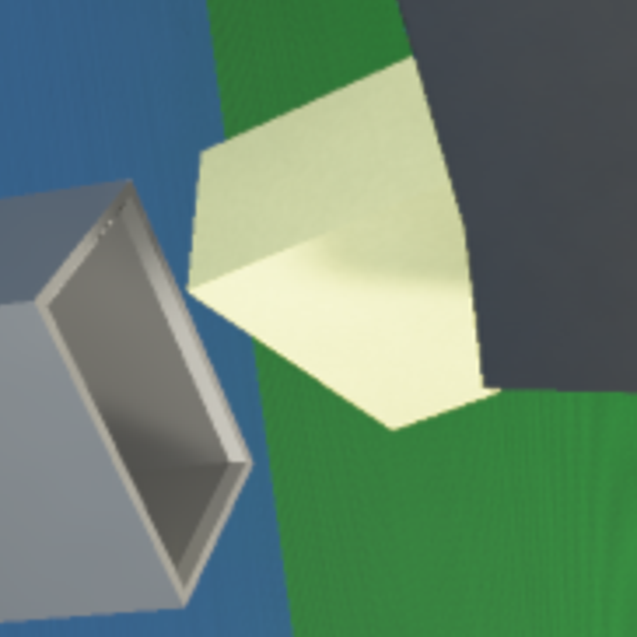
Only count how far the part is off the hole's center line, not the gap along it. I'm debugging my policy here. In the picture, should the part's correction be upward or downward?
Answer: Downward
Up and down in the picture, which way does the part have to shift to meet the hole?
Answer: Down
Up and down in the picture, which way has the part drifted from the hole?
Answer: Up
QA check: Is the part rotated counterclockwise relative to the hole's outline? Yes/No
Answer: Yes
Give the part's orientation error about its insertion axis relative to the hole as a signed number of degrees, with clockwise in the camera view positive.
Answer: -25°
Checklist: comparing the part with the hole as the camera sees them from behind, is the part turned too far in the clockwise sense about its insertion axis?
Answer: No
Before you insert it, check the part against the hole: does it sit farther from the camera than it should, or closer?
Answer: Farther
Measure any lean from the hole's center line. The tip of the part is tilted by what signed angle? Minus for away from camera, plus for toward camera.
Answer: -8°
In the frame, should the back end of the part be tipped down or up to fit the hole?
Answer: down
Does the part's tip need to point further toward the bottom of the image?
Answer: No
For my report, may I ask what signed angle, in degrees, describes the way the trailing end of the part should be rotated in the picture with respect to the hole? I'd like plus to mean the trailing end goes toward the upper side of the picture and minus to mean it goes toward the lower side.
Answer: -12°
